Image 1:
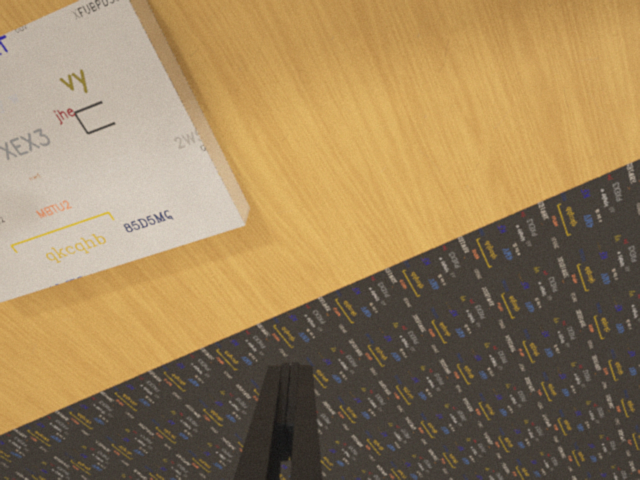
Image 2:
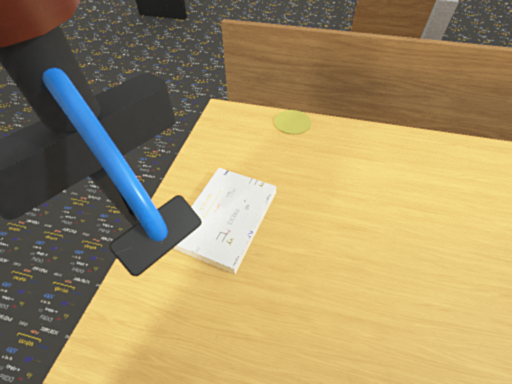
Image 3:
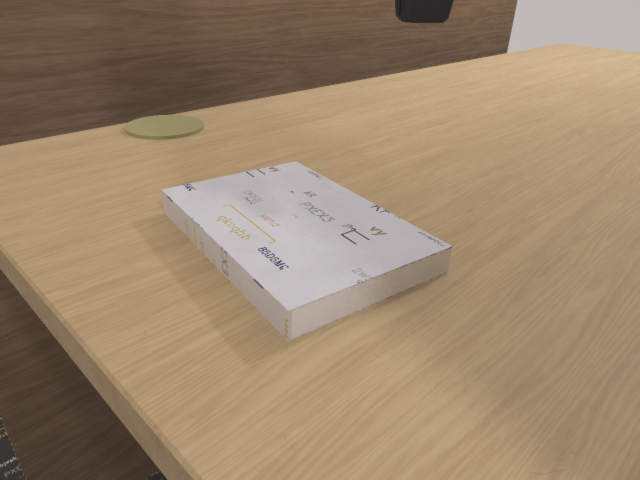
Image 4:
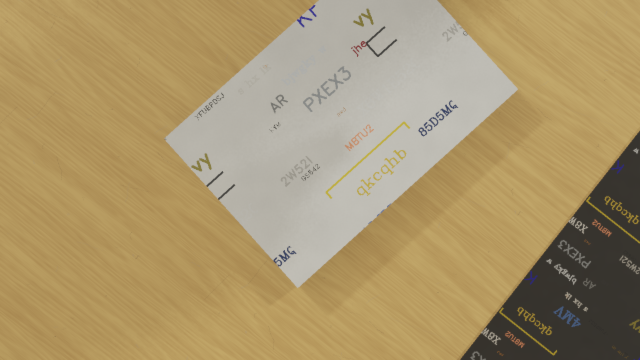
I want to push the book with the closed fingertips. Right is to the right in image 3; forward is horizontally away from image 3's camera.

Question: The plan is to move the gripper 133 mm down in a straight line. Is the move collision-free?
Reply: Yes
